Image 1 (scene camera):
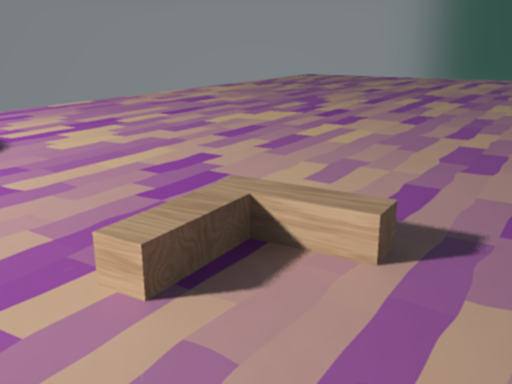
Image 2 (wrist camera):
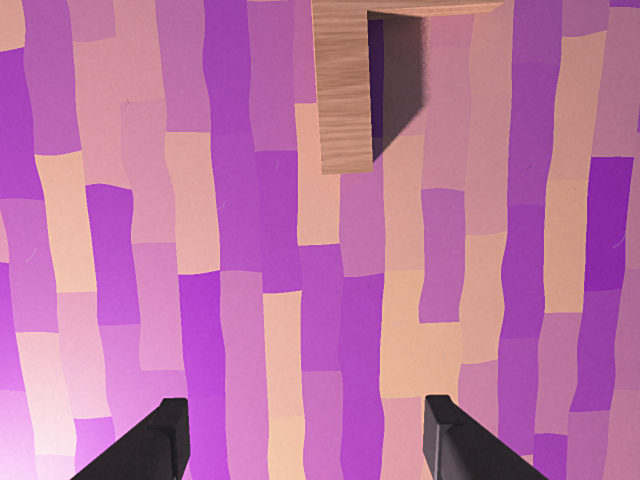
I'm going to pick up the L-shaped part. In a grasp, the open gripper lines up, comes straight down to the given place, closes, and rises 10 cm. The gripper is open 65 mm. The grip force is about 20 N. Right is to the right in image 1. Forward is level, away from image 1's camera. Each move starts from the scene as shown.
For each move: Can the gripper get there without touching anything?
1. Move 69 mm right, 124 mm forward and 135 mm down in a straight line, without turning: No.
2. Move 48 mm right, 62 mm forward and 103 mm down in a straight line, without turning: Yes.
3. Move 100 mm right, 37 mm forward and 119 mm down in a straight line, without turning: Yes.
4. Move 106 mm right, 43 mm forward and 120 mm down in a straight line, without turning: Yes.
